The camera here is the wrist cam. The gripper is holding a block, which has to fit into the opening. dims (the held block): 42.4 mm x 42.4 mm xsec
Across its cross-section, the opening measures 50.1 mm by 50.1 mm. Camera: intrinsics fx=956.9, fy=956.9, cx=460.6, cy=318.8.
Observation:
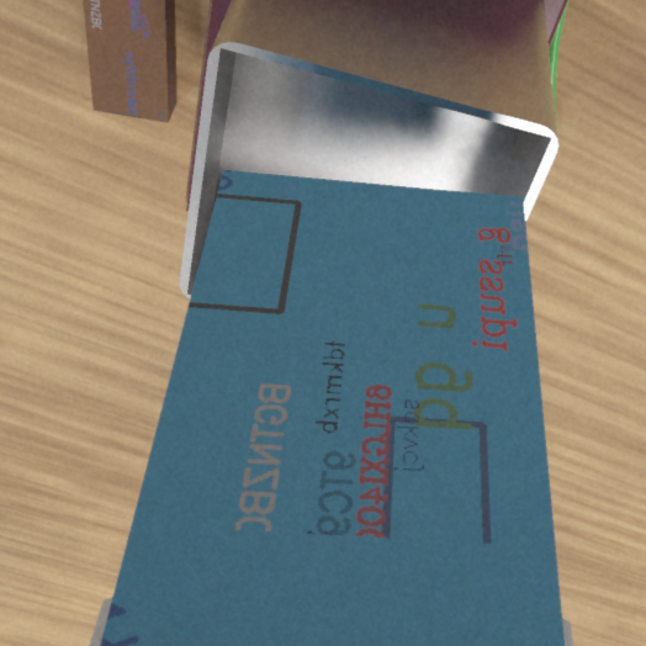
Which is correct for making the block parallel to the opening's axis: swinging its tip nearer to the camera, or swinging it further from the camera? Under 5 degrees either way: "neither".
neither
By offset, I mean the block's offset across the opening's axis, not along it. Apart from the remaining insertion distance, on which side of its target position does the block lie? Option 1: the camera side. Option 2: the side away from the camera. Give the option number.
2
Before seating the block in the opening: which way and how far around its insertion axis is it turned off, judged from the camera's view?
counterclockwise 10°
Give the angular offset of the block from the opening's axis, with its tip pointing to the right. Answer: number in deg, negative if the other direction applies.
-2
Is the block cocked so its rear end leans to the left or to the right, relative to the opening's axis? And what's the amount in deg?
2 degrees right
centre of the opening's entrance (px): (355, 221)
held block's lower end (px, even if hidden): (367, 288)
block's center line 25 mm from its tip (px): (357, 412)
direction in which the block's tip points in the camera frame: [-0.01, -0.72, 0.69]
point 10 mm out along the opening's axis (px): (349, 262)
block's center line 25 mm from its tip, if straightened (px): (351, 409)
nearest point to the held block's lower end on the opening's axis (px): (348, 271)
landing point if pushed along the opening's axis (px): (374, 238)
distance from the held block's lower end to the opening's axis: 4.5 mm
